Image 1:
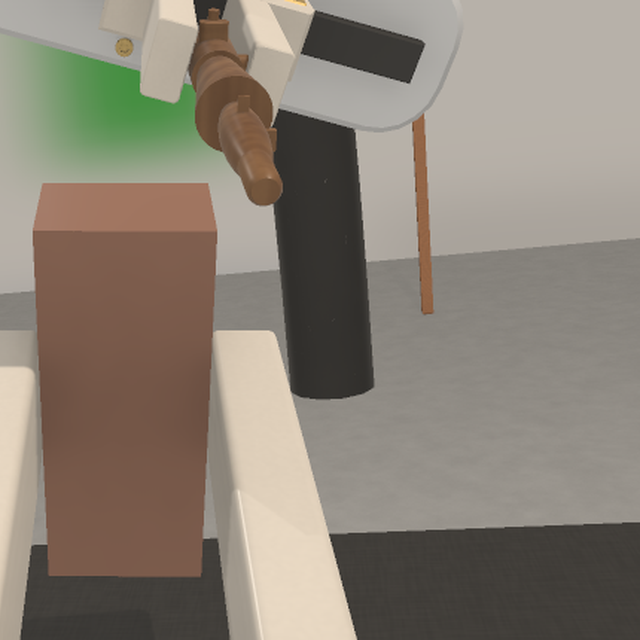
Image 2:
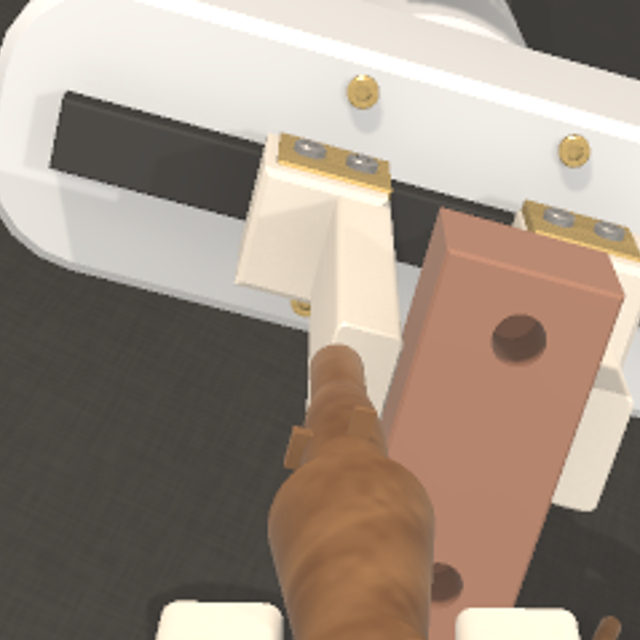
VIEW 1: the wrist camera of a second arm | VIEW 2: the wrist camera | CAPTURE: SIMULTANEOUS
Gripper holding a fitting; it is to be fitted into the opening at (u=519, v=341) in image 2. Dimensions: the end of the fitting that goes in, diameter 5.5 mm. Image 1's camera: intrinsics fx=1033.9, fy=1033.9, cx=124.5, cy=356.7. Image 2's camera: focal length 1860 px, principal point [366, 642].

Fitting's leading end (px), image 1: [265, 191]
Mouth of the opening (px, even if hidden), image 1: [121, 241]
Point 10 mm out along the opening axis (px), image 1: [122, 212]
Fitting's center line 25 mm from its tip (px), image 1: [243, 137]
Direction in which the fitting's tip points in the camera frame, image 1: [0.03, 0.50, -0.87]
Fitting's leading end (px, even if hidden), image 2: [336, 365]
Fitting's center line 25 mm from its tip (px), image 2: [345, 465]
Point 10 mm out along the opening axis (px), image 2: [526, 373]
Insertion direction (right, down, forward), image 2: [-0.01, -0.49, 0.87]
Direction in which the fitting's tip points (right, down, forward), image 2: [-0.05, -0.49, 0.87]
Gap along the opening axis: 20.2 mm
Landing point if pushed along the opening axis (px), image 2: [336, 300]
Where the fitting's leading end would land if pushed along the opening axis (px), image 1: [283, 246]

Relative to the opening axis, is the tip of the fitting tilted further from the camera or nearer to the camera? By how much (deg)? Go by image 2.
0 degrees

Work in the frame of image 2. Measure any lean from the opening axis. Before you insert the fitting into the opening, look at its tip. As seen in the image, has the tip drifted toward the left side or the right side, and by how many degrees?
The left side, 2 degrees

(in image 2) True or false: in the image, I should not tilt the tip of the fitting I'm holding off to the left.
True

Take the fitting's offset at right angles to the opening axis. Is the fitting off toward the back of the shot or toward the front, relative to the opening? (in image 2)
Toward the front

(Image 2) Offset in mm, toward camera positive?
7.6 mm

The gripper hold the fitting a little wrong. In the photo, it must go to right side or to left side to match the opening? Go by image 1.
Left side

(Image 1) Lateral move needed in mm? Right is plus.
-20.5 mm
